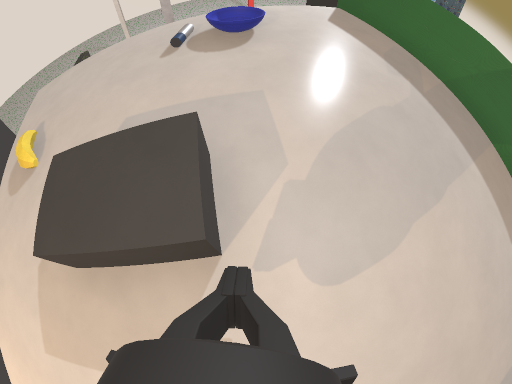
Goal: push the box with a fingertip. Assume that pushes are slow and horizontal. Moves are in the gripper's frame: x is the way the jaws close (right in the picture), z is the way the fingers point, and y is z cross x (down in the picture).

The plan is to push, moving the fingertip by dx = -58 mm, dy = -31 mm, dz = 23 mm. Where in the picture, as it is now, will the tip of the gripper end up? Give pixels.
[155, 219]

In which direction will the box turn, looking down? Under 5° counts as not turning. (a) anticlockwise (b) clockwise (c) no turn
a

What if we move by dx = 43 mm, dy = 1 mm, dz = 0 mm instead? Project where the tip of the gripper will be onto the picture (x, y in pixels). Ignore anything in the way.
[309, 283]

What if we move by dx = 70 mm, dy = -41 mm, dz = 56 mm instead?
[329, 195]

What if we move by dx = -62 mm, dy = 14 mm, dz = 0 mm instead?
[148, 292]

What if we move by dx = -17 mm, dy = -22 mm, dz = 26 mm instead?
[215, 232]
